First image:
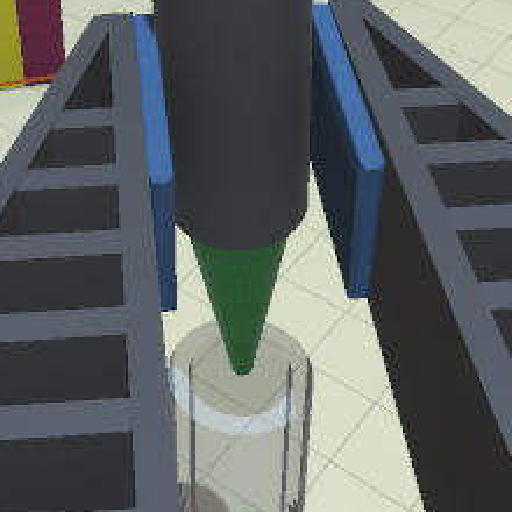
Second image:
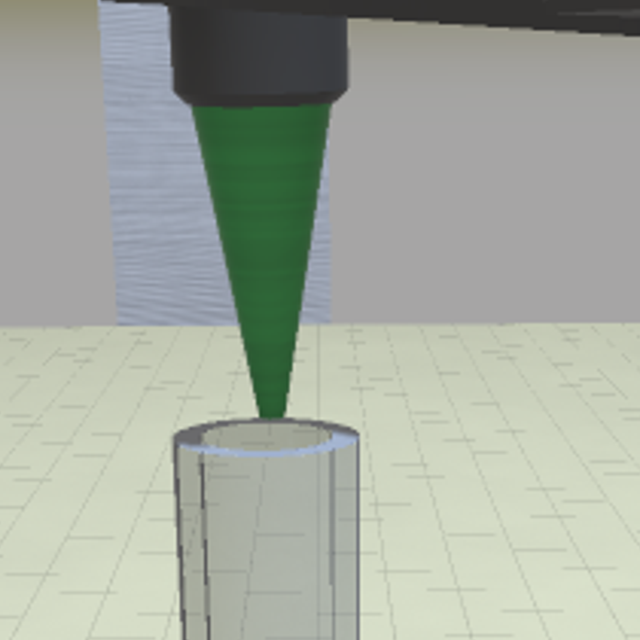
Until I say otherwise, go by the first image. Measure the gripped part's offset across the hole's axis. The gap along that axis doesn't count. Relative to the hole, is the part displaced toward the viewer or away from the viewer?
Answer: Toward the viewer

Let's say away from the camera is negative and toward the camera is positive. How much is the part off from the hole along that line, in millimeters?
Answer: +1 mm

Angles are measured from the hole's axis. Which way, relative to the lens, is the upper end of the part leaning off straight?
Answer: Toward the lens

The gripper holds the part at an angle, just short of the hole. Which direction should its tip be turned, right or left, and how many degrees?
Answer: Left, 2 degrees

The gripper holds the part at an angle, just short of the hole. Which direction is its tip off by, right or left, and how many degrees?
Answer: Right, 2 degrees
